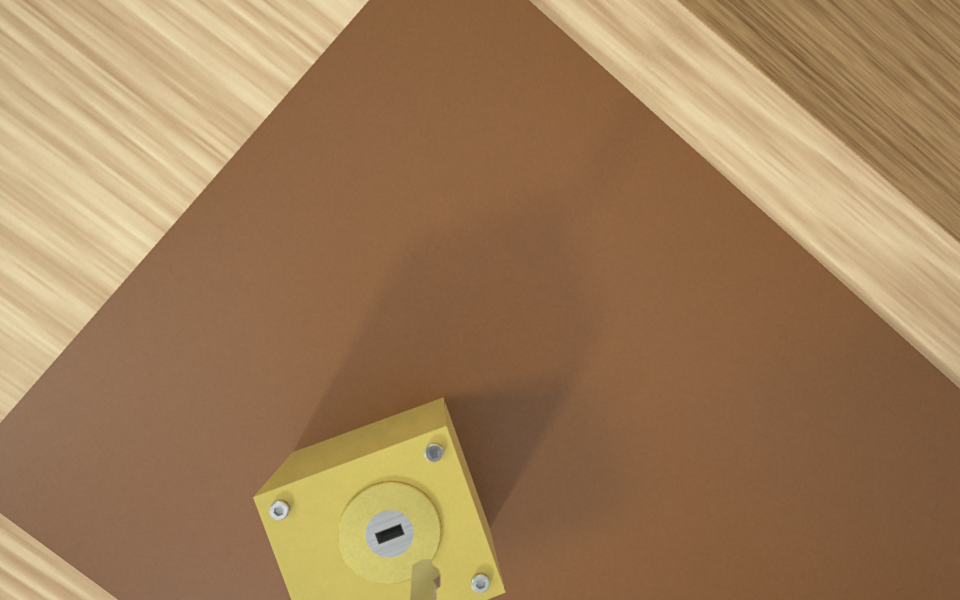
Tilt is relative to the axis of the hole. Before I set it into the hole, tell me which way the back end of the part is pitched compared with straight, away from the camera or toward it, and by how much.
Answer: Toward the camera by 4°
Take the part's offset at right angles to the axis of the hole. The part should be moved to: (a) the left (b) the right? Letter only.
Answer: a
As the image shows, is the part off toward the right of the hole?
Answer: Yes
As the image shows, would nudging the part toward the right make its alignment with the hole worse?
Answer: Yes
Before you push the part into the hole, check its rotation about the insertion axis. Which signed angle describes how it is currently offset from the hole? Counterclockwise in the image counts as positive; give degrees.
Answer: -20°
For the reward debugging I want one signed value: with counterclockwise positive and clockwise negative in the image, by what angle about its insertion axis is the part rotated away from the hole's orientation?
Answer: -20°
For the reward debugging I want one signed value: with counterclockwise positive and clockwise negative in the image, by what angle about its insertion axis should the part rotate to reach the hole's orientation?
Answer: 20°
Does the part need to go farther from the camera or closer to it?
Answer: Closer to the camera, by 1 mm.
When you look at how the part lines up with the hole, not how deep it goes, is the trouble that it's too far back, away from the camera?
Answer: Yes
